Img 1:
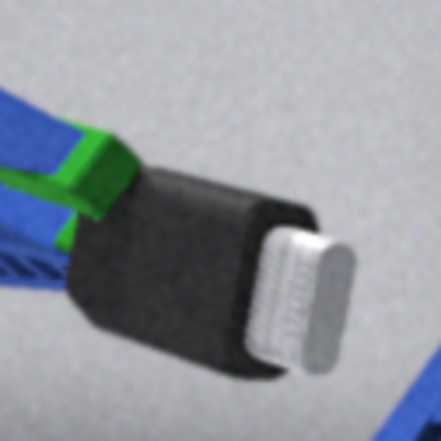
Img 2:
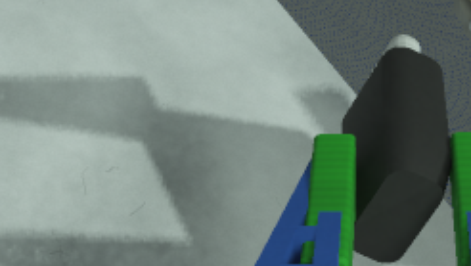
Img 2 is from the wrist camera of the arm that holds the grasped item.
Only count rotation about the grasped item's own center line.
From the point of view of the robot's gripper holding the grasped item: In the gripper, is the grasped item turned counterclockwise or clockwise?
clockwise
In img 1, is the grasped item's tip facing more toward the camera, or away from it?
toward
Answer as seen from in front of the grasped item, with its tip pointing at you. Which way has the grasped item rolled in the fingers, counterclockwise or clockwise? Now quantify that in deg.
counterclockwise, 30.0°
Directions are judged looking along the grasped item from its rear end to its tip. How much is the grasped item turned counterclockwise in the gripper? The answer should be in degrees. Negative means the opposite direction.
-30.0
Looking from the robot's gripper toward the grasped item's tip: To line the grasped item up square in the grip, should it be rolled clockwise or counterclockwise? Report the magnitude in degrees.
counterclockwise, 30.0°
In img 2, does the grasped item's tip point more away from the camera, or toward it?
away
